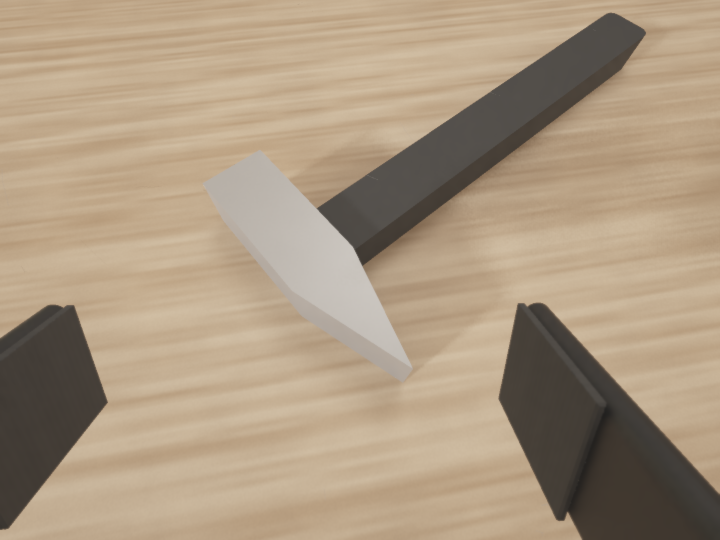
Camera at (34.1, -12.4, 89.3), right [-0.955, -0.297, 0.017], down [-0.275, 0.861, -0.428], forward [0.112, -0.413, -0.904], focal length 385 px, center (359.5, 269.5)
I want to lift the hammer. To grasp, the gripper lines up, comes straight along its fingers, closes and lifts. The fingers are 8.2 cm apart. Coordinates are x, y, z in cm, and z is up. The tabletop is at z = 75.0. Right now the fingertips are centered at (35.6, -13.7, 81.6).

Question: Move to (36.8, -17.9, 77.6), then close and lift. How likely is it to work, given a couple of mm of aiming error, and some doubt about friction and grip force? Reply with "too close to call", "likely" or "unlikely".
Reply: too close to call
